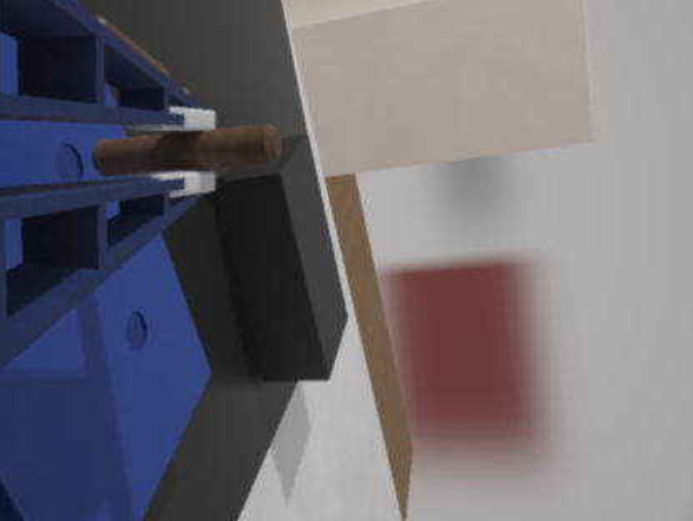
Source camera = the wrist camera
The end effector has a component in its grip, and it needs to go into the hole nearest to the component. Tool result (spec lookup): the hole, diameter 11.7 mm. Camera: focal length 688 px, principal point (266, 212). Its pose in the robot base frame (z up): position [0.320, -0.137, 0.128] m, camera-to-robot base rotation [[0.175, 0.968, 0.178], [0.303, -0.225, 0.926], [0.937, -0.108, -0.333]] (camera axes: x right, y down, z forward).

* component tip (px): (98, 159)
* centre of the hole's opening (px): (70, 165)
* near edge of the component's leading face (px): (91, 160)
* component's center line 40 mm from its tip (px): (248, 146)
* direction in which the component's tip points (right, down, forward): [-0.95, 0.05, 0.32]
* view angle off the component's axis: 58 degrees
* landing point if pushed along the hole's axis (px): (62, 164)
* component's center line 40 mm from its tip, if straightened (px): (246, 136)

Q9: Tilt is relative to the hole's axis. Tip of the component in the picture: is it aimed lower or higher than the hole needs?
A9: higher

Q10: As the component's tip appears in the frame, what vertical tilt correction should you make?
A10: Tip tilted down

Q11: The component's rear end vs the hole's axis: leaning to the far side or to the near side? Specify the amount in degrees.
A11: 0 degrees

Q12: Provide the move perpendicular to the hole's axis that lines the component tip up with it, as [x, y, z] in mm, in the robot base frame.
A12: [0.8, 3.1, 0.0]

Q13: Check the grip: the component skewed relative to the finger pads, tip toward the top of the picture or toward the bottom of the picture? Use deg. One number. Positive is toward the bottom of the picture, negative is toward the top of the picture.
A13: +5

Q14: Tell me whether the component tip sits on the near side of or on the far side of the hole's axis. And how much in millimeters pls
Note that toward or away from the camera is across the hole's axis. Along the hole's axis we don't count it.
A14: near side, 3.1 mm

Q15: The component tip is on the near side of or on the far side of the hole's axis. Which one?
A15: near side

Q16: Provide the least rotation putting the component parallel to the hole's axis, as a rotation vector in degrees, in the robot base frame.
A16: [0, -3, 0]

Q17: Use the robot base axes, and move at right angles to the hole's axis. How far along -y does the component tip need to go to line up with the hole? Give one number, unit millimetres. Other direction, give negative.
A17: -3.1

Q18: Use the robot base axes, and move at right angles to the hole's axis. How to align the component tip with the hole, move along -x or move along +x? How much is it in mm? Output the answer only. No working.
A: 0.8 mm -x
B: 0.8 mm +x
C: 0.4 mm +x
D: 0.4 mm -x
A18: B

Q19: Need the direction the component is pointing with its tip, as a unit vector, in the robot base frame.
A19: [-0.06, 0.00, -1.00]
